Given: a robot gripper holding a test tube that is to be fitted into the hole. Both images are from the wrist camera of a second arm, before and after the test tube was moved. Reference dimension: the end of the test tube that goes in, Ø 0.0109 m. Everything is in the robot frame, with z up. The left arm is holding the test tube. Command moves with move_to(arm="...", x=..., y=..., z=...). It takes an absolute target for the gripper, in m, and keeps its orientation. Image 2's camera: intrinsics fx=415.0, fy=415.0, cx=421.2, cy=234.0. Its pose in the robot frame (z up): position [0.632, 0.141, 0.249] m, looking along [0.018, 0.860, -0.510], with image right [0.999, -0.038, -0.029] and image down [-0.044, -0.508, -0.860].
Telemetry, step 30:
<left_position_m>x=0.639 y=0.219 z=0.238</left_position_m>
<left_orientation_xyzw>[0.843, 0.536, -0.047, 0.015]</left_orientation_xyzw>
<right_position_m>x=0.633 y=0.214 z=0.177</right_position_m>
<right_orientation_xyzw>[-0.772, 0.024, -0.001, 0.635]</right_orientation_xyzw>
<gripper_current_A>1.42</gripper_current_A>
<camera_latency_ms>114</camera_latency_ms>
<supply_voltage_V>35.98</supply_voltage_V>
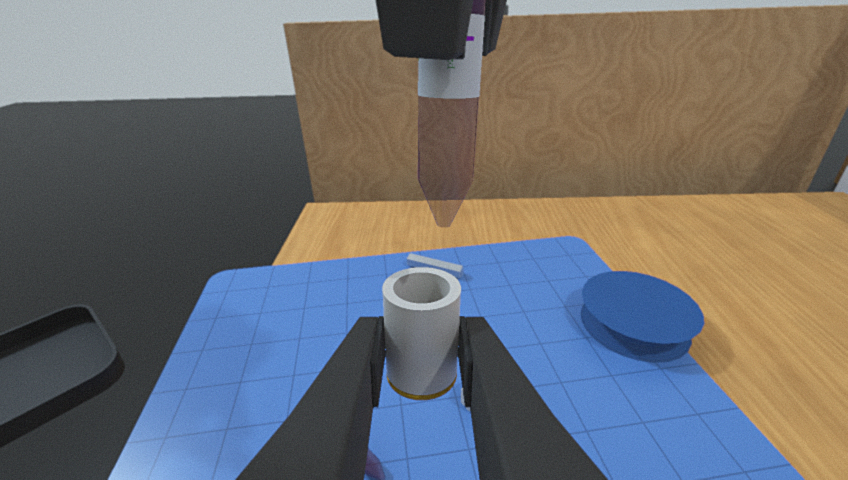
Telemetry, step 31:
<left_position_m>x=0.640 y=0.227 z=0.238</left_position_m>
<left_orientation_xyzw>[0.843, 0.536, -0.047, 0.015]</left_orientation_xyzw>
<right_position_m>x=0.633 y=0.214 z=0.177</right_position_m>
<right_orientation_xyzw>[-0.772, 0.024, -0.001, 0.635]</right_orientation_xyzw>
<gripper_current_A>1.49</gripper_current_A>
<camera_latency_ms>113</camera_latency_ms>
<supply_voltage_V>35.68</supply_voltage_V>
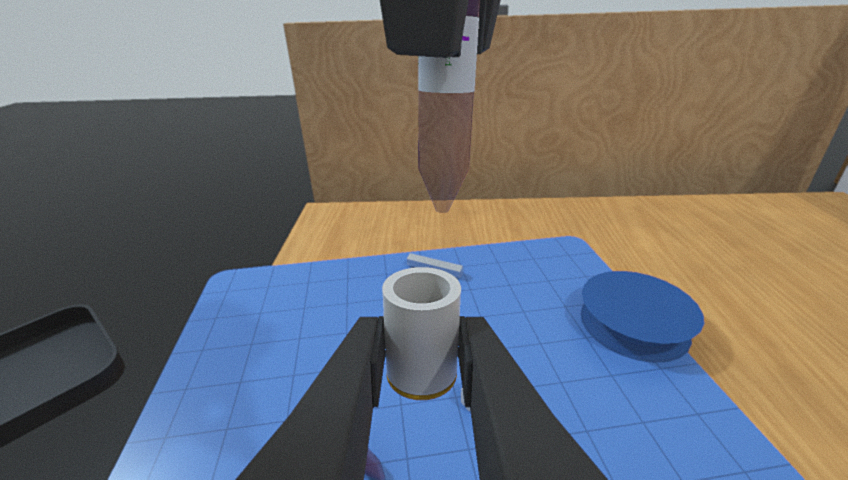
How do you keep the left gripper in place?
move_to(arm="left", x=0.640, y=0.227, z=0.238)
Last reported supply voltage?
35.68 V
